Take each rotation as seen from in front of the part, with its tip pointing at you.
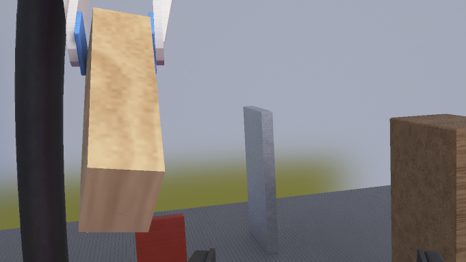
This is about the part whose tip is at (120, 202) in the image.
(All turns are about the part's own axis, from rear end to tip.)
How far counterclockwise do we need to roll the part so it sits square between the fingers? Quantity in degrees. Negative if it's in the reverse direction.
12
